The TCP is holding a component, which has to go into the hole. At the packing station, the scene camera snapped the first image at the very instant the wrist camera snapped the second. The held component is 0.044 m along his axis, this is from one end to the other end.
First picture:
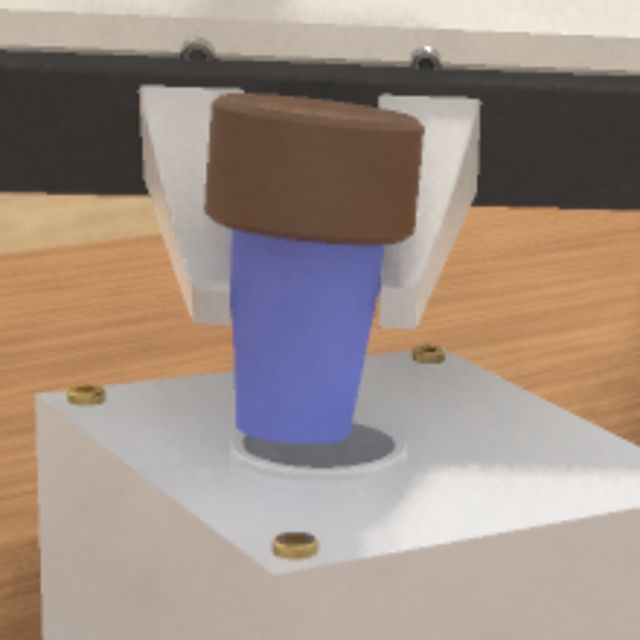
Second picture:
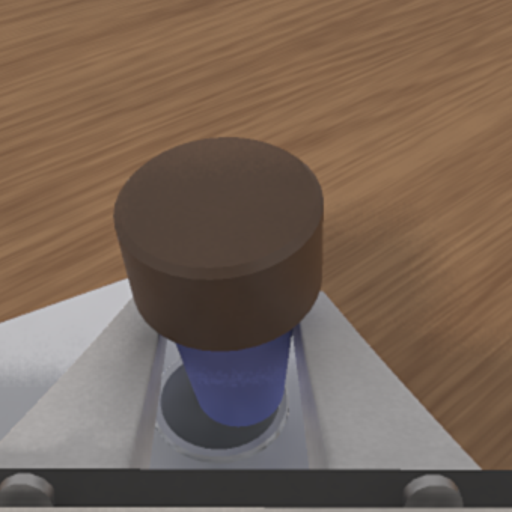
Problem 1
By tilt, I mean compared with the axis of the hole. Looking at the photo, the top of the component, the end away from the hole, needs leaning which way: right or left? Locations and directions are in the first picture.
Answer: left

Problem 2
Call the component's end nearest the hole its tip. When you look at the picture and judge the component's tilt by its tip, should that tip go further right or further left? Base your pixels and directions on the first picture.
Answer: The tip should go further right.

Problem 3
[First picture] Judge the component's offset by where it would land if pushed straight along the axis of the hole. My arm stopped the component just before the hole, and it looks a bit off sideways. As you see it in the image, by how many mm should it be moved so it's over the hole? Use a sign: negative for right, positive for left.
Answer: -3.5 mm

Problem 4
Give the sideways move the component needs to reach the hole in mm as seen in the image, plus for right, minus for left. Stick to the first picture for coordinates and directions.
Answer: +3.5 mm

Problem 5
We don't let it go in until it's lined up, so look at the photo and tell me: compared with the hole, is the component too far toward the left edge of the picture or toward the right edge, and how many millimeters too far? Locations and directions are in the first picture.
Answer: Toward the left edge, 3.5 mm

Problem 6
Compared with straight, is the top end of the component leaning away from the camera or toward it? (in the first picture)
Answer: Away

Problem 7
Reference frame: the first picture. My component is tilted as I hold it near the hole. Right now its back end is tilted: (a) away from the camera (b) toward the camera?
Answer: a
